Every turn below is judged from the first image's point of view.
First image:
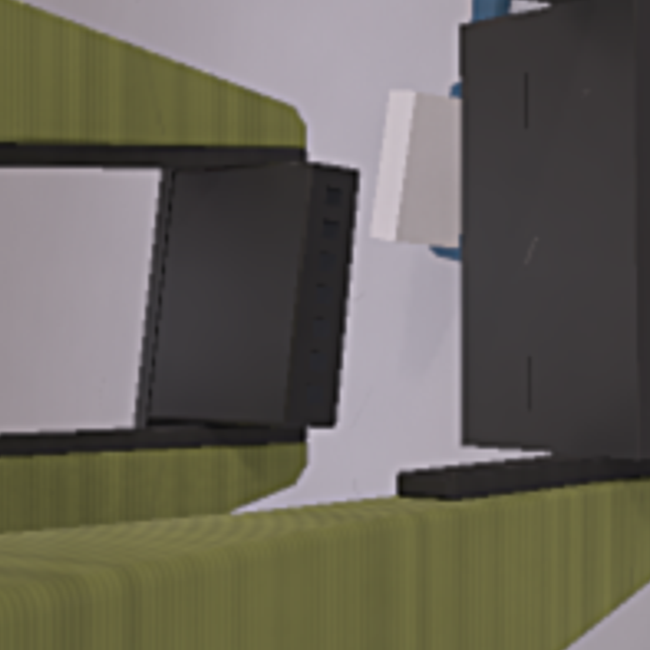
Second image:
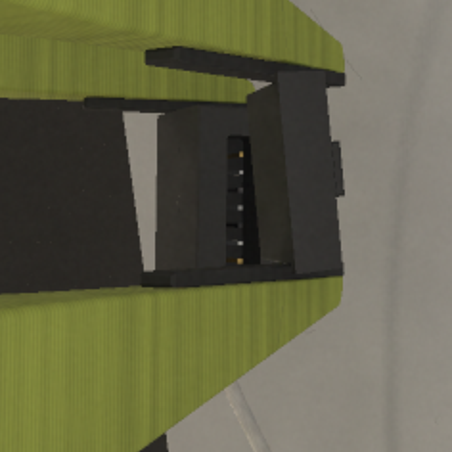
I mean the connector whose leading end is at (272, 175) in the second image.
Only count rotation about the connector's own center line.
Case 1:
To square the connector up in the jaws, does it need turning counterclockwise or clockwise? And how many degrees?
Counterclockwise, 6°
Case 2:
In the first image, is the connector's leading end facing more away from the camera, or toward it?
Toward
